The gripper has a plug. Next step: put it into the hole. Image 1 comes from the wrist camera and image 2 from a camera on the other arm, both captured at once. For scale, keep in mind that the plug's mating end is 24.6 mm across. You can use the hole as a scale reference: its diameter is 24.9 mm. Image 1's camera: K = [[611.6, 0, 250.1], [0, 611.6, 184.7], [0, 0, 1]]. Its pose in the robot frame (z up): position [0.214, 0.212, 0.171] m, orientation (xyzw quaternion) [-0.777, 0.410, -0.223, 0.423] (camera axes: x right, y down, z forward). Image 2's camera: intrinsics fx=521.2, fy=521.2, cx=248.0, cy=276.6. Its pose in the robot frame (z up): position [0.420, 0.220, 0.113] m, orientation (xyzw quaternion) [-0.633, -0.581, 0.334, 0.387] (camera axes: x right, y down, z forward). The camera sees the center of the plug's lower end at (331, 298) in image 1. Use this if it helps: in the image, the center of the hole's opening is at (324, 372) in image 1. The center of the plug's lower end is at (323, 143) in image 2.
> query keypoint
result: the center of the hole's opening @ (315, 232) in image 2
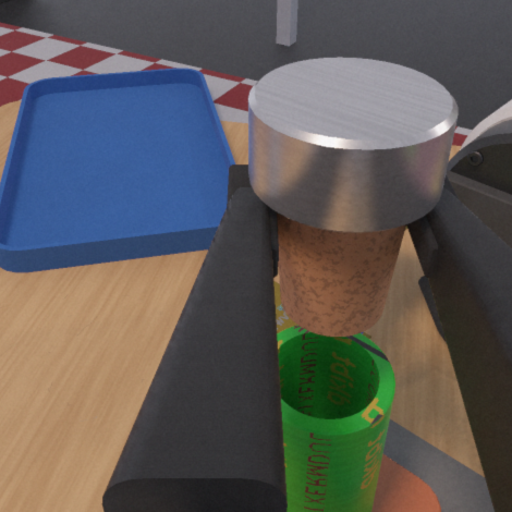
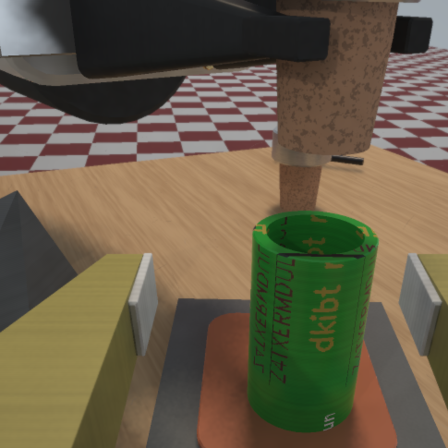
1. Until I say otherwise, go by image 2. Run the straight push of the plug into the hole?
Yes. It's lined up and straight, so guide it straight in.
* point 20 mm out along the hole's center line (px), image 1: (330, 308)
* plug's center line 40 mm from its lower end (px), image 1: (348, 126)
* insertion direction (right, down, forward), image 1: [0.00, 0.84, 0.54]
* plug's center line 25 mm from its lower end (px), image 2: (334, 24)
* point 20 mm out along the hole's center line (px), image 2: (322, 155)
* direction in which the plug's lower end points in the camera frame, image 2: [-0.03, 0.88, 0.48]
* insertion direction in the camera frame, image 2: [-0.03, 0.88, 0.48]
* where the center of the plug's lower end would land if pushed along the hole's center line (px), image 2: (314, 233)
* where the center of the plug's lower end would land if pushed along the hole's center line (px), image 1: (324, 372)
